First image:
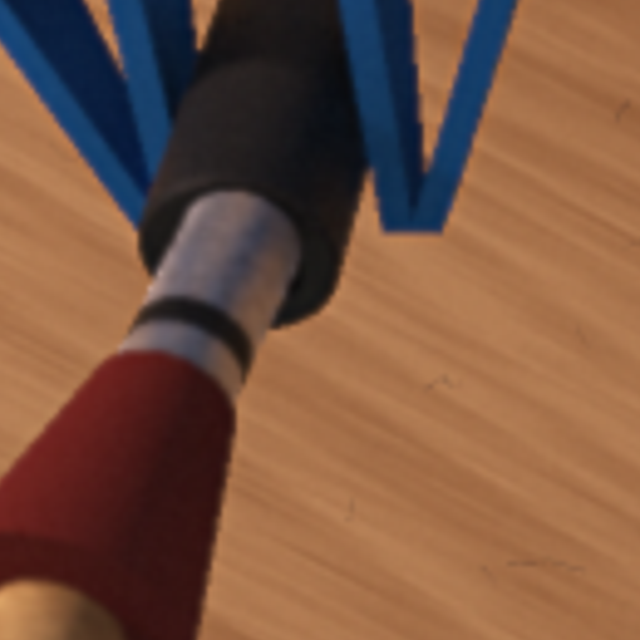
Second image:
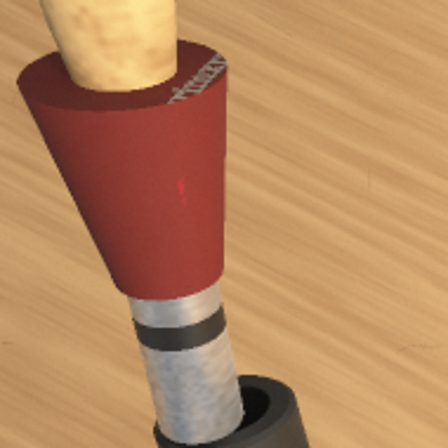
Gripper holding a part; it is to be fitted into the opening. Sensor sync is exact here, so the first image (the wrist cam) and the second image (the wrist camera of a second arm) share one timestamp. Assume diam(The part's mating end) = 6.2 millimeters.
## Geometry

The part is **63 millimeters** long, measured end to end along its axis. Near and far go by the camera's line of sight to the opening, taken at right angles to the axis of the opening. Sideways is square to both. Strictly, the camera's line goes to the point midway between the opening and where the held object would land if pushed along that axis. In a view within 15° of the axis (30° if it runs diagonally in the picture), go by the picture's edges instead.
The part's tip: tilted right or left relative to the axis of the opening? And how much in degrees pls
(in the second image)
Left, 4 deg
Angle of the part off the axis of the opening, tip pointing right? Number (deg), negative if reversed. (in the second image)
-4
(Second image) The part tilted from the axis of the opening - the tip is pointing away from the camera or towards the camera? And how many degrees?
Away, 4 deg
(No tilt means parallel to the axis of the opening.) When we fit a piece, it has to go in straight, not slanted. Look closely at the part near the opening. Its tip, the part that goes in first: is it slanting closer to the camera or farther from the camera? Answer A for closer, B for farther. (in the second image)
B
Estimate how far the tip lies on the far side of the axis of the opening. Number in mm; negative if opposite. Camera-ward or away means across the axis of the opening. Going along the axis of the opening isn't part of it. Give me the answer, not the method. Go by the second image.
-1.3
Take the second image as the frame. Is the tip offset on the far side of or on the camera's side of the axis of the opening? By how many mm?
Camera's side, 1.3 mm
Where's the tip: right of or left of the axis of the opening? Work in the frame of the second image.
Left
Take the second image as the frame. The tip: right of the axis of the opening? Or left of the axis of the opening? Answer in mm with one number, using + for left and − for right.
1.8
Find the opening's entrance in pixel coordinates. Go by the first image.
(237, 259)
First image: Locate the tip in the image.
(245, 235)
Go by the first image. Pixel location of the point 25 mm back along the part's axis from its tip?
(86, 568)
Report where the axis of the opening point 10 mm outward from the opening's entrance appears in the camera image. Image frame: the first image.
(198, 384)
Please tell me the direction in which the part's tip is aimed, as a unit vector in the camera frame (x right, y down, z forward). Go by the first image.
[0.12, -0.70, 0.70]
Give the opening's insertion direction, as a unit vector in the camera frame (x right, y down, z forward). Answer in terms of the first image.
[0.02, -0.71, 0.70]
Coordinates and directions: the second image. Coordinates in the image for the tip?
(202, 420)
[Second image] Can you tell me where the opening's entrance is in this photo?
(224, 410)
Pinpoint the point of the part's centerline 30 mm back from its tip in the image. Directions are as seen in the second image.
(121, 58)
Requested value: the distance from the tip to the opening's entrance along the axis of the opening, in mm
0.4 mm
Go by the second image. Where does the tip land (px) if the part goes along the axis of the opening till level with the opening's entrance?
(203, 425)
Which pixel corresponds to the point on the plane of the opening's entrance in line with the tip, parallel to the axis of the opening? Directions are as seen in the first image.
(246, 230)
